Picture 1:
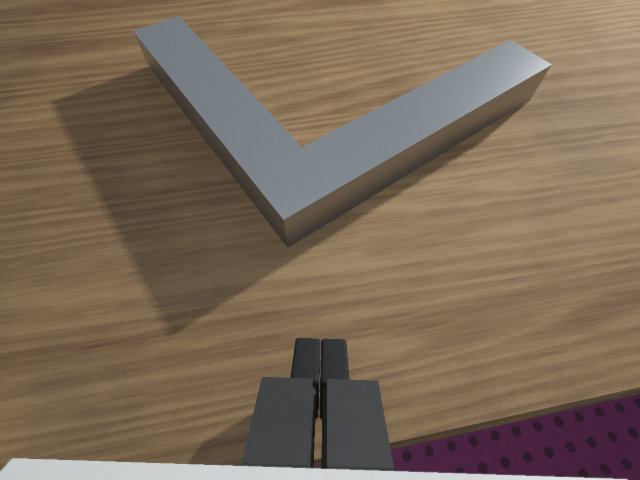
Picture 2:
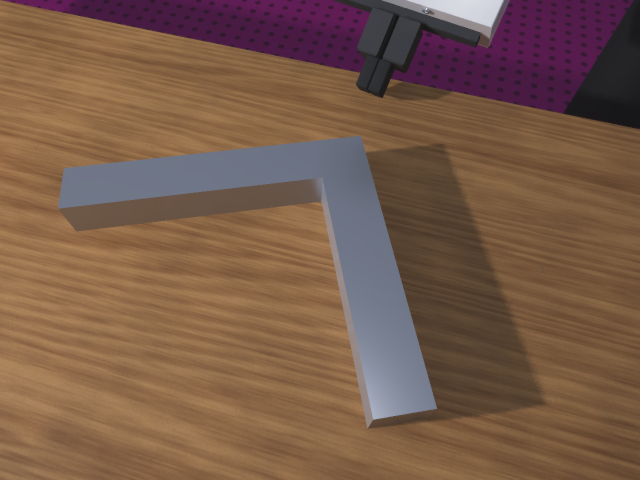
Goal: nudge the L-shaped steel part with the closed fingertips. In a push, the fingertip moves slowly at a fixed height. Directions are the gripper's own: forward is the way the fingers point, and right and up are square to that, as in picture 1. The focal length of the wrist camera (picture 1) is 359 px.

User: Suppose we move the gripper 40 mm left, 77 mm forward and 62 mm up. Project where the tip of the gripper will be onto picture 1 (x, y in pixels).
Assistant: (243, 141)

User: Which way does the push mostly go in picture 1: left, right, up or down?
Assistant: up

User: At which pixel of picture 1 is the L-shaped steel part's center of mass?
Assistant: (322, 118)

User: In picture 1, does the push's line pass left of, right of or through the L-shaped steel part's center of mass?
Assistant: Left of it

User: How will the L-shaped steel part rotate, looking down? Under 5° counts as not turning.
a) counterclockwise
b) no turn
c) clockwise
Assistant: c
